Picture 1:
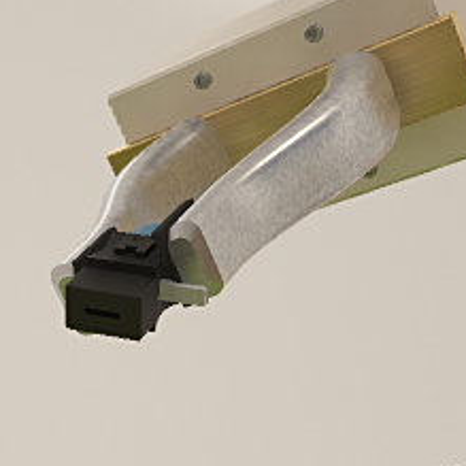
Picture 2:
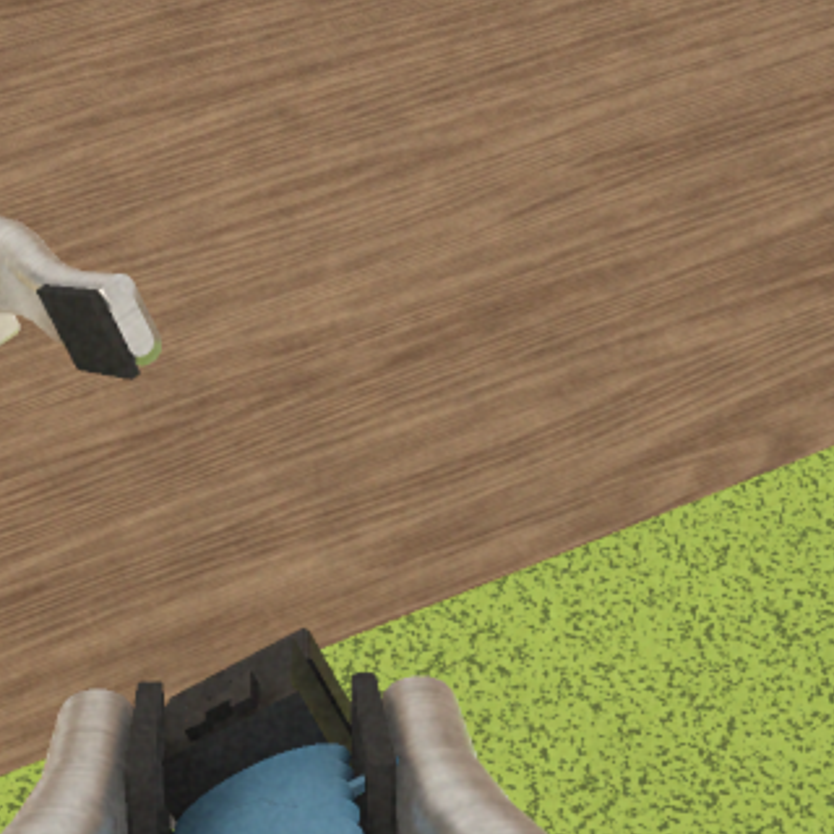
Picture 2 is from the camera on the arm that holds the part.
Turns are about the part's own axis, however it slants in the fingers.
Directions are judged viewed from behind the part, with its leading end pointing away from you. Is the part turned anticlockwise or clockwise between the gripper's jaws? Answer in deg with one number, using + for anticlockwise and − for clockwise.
27

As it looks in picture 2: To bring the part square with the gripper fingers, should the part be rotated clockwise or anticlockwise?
clockwise

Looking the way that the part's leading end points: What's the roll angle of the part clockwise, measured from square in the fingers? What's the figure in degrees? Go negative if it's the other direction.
-27

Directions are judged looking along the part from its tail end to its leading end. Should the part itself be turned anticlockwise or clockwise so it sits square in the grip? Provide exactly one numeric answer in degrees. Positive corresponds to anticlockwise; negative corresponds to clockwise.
-27
